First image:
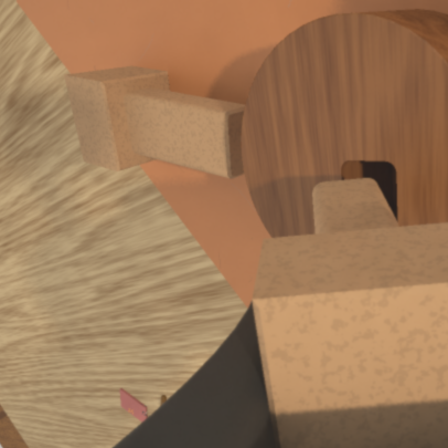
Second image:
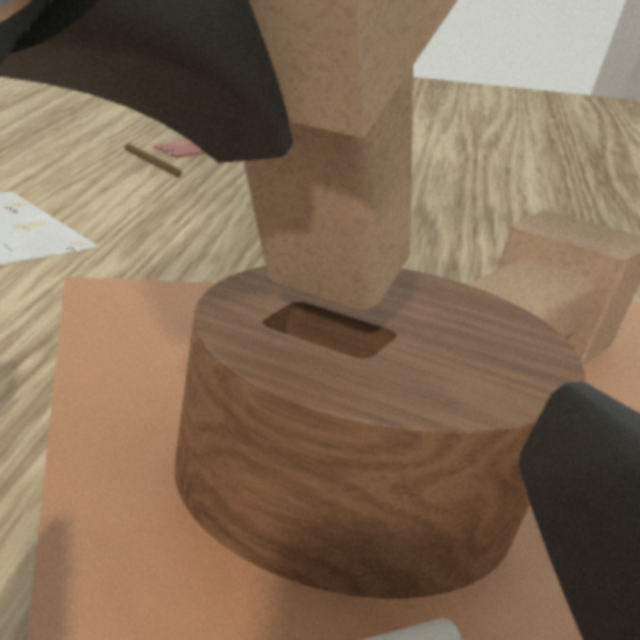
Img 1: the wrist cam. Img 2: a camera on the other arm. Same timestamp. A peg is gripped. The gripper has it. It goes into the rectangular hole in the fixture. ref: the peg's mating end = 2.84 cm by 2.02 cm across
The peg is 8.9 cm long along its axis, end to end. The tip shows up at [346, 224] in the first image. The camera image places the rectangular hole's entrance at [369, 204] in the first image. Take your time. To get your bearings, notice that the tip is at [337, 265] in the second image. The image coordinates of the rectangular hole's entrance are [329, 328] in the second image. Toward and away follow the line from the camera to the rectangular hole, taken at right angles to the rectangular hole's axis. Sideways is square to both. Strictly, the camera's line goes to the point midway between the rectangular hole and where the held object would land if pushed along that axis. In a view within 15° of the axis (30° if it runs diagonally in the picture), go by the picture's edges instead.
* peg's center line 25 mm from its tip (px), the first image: [354, 253]
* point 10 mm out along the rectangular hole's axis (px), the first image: [355, 213]
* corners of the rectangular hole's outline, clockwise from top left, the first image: [339, 160], [396, 161], [398, 247], [346, 241]
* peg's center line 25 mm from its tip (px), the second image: [329, 188]
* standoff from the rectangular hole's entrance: 15.6 mm
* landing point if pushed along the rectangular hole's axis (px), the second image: [322, 326]
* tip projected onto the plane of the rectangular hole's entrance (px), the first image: [369, 209]

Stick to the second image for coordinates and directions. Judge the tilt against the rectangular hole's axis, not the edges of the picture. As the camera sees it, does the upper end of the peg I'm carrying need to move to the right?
Yes

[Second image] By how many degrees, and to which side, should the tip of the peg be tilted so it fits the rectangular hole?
11° to the left

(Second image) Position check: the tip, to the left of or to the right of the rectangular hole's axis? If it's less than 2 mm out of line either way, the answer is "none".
none

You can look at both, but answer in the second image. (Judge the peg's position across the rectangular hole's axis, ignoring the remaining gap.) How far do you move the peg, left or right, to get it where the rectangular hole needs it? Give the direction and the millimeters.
1.6 mm right

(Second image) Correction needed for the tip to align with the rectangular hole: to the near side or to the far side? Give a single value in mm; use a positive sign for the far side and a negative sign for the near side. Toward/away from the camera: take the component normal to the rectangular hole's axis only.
-0.6

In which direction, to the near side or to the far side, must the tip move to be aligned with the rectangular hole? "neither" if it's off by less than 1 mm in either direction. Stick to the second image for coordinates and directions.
neither

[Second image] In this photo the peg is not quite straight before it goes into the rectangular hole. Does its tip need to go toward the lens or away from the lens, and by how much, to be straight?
Toward the lens, 32°

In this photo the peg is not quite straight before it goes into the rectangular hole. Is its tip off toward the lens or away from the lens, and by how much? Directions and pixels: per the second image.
Away from the lens, 32°

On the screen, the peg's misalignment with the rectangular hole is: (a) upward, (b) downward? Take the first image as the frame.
(b) downward

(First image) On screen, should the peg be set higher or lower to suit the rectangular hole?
higher
